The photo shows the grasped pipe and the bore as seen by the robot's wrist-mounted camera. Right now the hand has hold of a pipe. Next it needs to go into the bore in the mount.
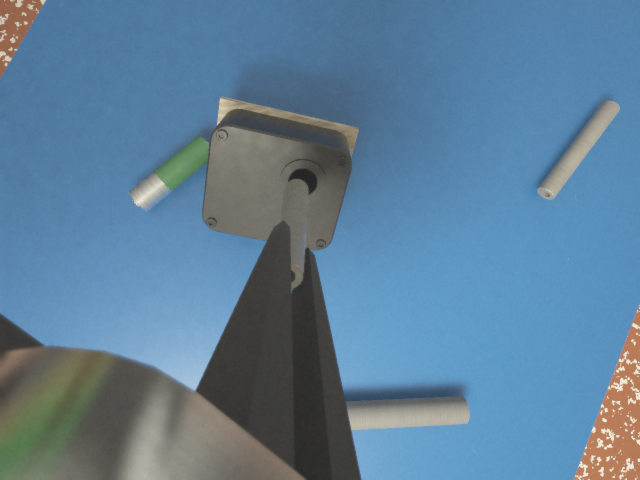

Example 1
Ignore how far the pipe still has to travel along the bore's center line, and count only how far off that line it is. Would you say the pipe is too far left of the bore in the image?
Yes

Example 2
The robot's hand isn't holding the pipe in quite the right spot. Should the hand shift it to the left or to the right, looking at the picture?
It should shift it to the right.

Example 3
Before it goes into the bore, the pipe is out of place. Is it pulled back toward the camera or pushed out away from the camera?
Pushed out

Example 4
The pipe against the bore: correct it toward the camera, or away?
toward the camera

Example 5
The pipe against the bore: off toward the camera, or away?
away
